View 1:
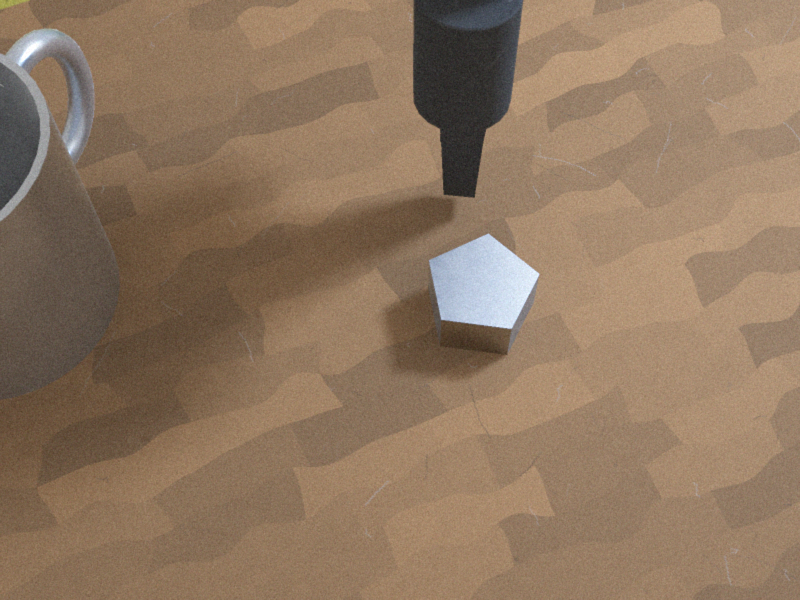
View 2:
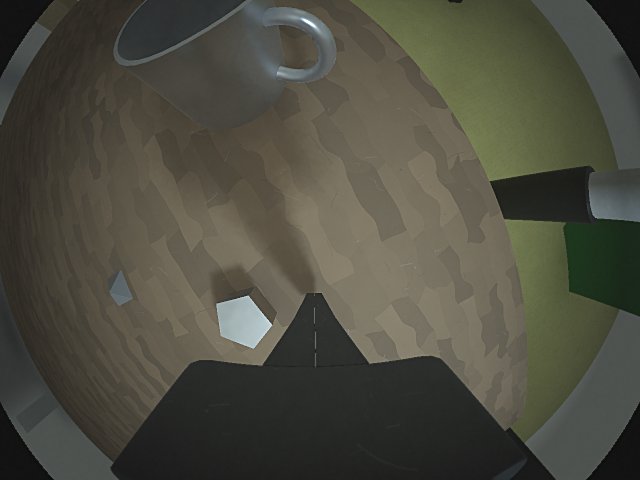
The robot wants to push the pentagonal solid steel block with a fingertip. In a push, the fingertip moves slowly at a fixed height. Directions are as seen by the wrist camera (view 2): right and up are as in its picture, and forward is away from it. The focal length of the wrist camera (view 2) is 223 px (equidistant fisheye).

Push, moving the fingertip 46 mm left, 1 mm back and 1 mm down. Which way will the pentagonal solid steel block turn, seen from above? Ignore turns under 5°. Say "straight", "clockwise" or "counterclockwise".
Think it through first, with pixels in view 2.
The push goes from (314, 300) to (249, 300).
In view 2, it goes mostly left.
The center of mass is at (245, 316).
The push's line passes above the center of mass.
Pushing left, above the center of mass, turns it counterclockwise.
Answer: counterclockwise

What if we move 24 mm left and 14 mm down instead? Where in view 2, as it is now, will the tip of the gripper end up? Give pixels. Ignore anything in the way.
(280, 319)
